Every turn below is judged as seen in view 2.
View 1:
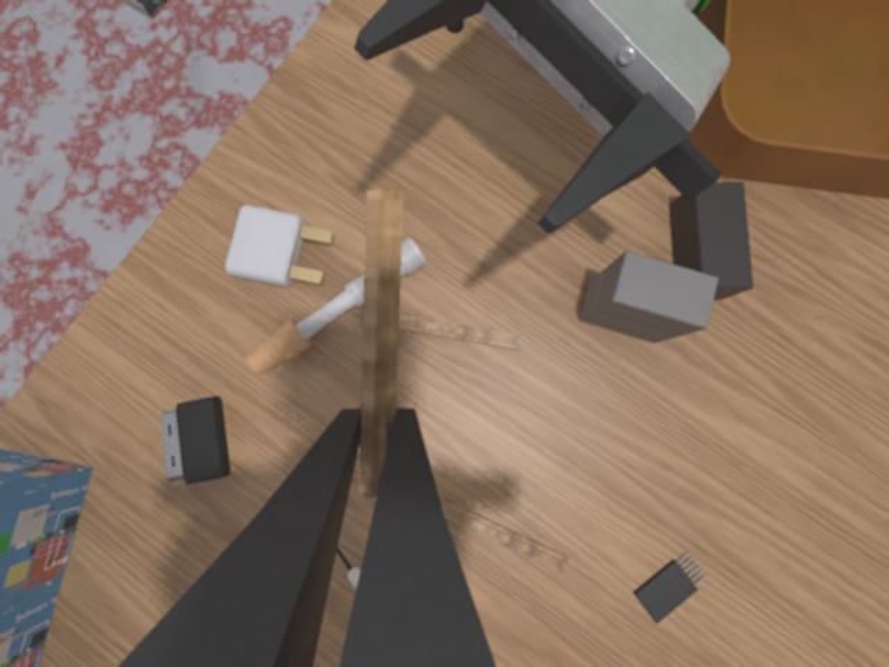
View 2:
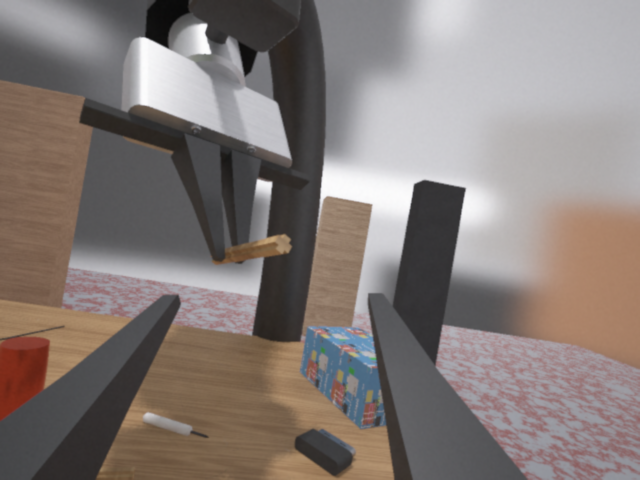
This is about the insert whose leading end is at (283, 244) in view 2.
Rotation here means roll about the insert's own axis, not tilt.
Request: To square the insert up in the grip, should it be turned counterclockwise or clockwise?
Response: counterclockwise
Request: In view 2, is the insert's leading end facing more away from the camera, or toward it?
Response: toward
